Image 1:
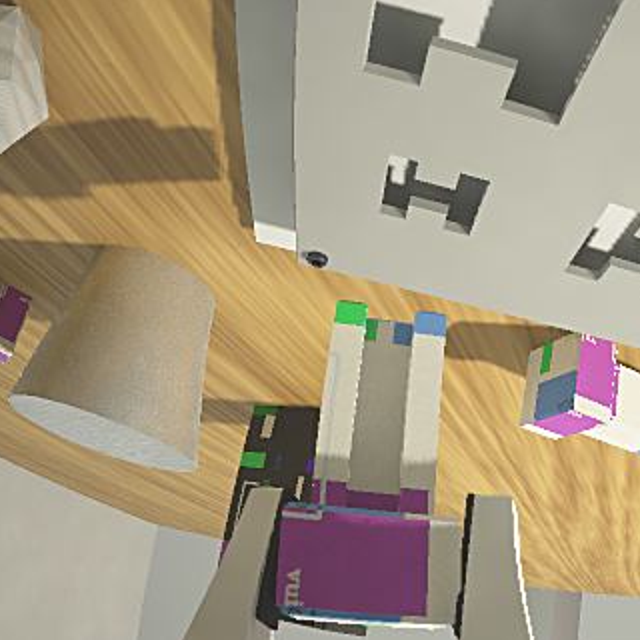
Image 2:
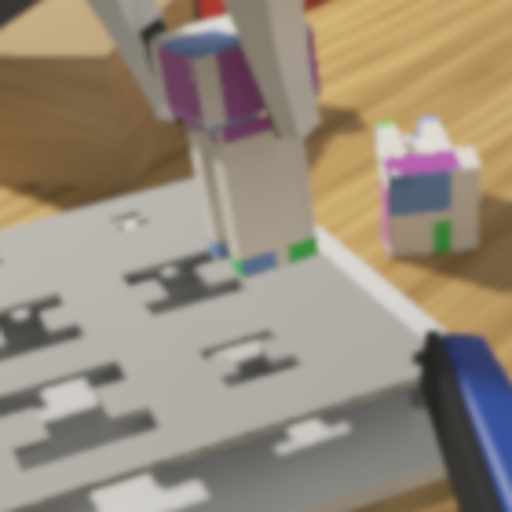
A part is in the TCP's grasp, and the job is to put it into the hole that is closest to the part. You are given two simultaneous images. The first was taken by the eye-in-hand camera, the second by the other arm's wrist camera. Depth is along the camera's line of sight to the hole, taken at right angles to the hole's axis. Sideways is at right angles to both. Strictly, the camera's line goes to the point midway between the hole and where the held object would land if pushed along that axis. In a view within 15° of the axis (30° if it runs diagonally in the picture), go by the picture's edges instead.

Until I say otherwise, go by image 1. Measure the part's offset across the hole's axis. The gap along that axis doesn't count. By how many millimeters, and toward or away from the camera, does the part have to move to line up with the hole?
5.6 mm toward the camera.
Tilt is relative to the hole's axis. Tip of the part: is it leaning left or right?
Left.
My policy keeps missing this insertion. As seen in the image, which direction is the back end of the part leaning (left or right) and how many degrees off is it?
Right, 6 degrees
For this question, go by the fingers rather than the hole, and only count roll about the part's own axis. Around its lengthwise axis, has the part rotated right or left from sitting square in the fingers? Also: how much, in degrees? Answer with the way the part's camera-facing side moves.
right, 20°
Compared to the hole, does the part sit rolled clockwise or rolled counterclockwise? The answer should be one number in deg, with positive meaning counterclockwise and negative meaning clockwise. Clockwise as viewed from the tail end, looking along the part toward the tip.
1
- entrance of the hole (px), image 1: [431, 197]
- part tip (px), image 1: [388, 328]
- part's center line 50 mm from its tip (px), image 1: [366, 616]
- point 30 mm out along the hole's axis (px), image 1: [393, 338]
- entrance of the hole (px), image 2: [249, 357]
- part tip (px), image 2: [264, 256]
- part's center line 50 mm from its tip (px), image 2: [227, 33]
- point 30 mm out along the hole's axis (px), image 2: [238, 244]
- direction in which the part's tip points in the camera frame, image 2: [0.18, 0.86, 0.47]
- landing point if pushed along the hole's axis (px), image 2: [273, 353]
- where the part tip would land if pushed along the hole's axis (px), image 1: [420, 211]
